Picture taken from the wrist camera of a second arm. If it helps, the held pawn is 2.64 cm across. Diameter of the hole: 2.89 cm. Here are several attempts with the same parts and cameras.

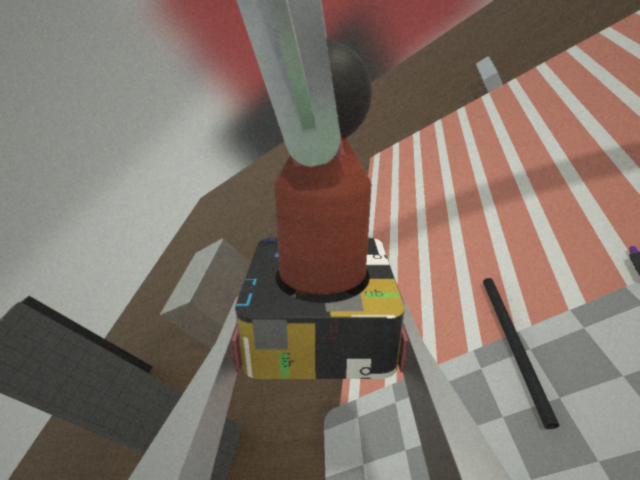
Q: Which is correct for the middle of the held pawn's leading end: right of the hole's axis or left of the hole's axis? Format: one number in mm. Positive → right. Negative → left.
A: 0

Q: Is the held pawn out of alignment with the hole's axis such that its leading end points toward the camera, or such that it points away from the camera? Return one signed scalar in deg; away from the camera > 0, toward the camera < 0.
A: 0

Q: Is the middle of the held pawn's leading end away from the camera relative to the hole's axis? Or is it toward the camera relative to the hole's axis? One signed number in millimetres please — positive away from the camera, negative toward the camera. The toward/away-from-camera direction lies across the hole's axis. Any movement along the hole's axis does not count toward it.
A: 0
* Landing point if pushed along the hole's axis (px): (322, 275)
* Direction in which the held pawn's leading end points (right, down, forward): [0.00, 0.90, 0.43]
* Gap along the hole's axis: 2 mm

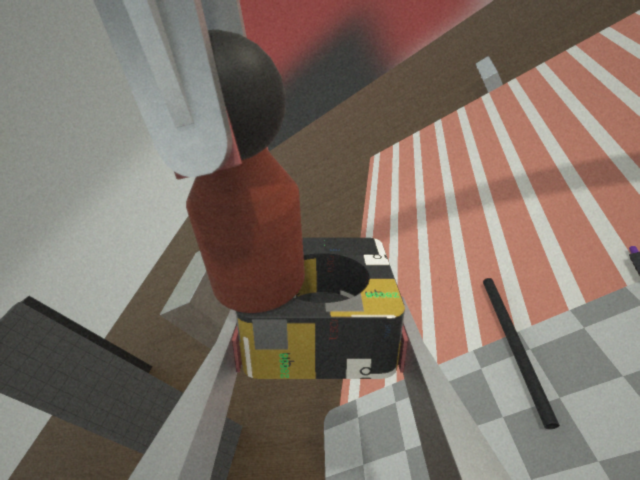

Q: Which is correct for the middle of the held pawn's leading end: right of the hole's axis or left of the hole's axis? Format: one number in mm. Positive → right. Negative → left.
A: -19

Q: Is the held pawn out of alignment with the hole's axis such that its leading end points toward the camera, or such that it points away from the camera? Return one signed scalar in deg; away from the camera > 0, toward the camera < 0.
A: 14

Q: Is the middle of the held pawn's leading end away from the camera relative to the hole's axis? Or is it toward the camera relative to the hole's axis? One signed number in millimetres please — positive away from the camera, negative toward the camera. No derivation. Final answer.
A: -5
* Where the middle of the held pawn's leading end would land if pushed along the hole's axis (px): (259, 287)
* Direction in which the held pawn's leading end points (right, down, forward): [0.02, 0.77, 0.64]
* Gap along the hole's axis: 3 mm

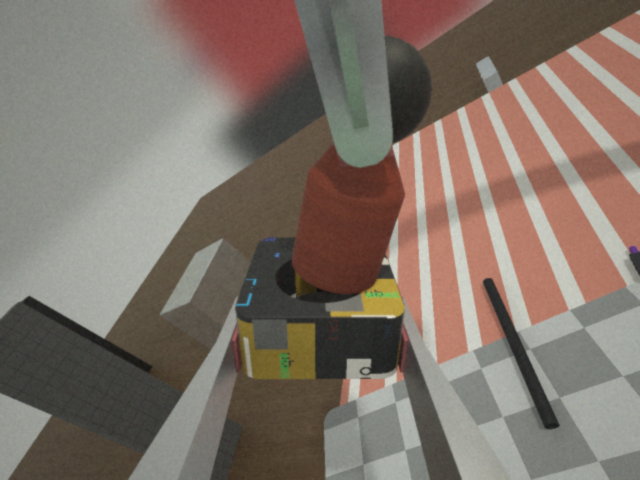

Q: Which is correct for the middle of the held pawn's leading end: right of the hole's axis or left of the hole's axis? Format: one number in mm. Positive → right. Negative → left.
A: 4

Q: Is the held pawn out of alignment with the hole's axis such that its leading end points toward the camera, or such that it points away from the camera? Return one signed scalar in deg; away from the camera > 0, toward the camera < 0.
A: 4

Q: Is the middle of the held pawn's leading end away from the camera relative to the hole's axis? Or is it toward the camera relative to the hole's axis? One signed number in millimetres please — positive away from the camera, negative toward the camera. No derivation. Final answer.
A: 0
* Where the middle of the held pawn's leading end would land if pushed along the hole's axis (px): (334, 275)
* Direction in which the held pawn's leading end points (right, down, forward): [-0.19, 0.85, 0.50]
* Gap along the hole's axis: 3 mm

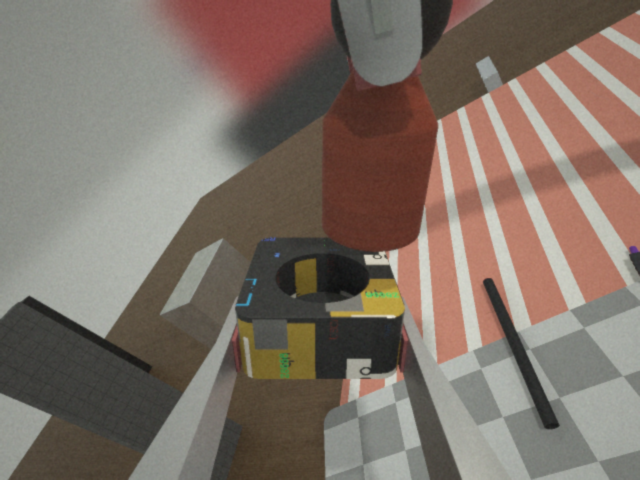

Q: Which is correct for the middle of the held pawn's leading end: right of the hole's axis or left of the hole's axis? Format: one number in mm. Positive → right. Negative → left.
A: 13

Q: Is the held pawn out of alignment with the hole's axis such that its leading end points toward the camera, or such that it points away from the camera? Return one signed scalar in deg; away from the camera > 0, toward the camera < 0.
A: 6

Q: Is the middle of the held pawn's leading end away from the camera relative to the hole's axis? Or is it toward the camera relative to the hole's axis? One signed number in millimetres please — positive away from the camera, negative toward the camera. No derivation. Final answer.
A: -4
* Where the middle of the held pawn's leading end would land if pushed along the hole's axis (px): (366, 283)
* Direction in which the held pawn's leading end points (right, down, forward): [0.00, 0.85, 0.53]
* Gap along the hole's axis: 19 mm

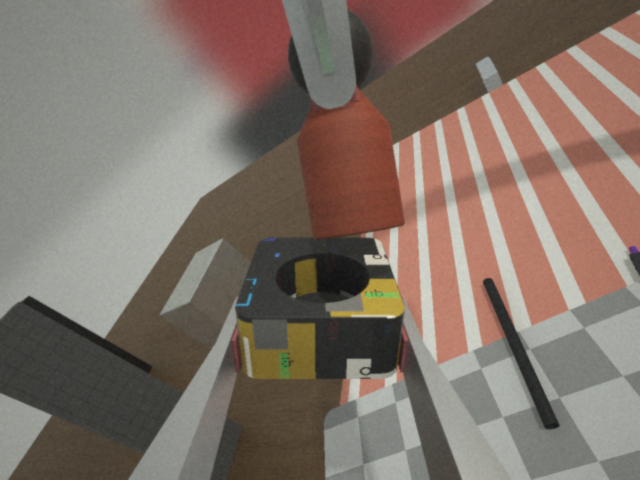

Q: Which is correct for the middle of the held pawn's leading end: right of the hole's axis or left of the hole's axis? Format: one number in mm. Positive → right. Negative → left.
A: 10

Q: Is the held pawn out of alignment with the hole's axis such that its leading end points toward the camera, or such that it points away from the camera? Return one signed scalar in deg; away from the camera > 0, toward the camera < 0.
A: -22

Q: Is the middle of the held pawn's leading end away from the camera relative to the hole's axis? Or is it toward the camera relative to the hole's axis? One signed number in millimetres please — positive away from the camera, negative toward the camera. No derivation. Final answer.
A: -1
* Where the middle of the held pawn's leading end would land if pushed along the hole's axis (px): (356, 277)
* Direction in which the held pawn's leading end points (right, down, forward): [0.16, 0.99, 0.05]
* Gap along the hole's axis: 15 mm

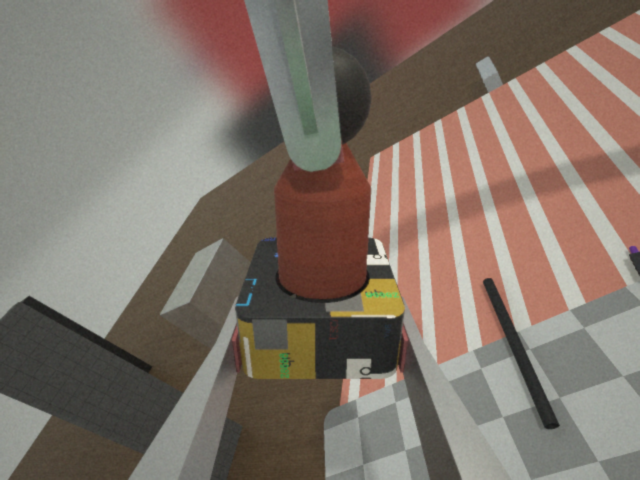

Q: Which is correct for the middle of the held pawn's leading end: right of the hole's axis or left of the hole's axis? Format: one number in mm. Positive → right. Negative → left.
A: 0

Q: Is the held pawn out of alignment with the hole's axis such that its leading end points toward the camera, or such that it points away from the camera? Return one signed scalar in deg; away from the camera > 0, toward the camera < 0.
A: -1

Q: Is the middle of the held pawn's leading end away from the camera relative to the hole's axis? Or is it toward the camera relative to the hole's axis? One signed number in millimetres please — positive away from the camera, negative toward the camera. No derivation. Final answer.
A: -1
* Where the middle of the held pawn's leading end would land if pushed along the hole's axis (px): (322, 276)
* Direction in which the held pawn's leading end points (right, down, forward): [0.00, 0.91, 0.42]
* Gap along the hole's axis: 0 mm

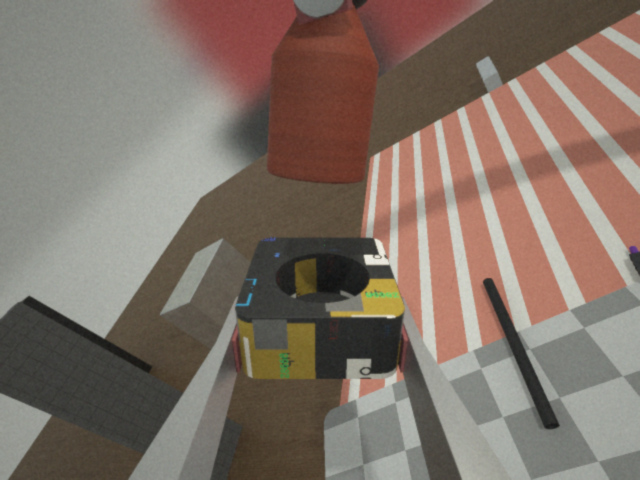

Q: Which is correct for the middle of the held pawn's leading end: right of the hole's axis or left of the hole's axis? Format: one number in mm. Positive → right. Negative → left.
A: -2

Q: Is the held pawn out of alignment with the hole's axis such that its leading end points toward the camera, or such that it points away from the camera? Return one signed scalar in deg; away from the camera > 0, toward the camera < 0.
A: -7

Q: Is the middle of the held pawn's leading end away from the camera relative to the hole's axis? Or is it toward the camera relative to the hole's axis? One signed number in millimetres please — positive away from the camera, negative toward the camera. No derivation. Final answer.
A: 1
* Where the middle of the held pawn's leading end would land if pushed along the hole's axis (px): (316, 273)
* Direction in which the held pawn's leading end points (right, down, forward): [-0.09, 0.95, 0.31]
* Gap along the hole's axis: 31 mm
